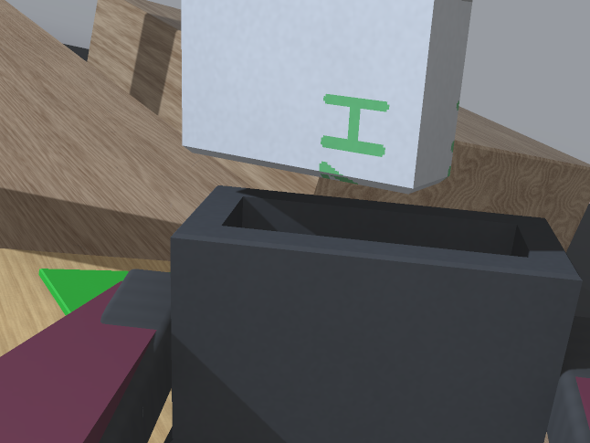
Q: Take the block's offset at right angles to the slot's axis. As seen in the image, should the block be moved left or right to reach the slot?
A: Right
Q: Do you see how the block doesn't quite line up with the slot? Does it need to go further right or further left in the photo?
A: It needs to go further right.
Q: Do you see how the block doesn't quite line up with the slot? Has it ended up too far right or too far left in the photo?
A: It's ended up too far left.
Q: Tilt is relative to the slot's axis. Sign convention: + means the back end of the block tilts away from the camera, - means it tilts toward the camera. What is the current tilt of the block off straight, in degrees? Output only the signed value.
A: +2
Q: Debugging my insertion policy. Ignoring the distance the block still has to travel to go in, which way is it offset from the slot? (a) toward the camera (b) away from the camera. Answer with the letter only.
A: b
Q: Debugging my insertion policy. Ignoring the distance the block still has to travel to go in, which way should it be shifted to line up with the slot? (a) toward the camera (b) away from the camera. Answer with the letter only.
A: a
